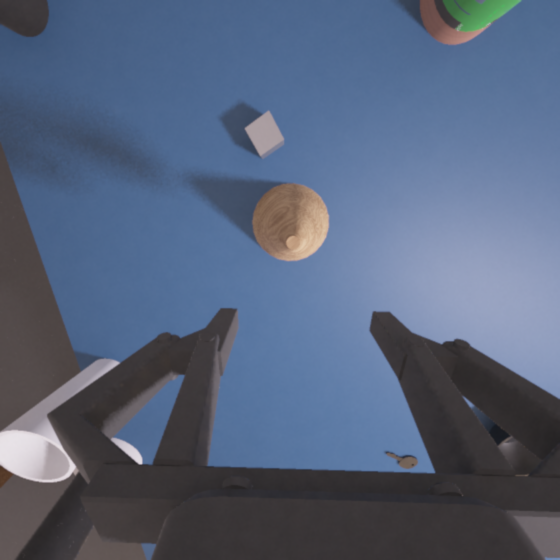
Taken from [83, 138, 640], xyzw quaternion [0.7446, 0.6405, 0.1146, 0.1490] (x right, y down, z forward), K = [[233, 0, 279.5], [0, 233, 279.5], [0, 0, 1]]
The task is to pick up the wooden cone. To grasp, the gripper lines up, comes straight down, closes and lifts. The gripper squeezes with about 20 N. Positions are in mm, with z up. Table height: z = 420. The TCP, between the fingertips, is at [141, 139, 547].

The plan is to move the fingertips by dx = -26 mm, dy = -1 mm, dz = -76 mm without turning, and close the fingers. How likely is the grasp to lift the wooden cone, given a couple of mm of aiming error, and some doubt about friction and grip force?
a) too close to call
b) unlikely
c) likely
c

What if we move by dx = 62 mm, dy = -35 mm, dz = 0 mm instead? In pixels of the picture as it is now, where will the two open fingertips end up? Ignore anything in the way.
[202, 419] and [309, 422]

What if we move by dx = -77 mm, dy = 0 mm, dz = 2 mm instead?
[187, 125] and [369, 127]
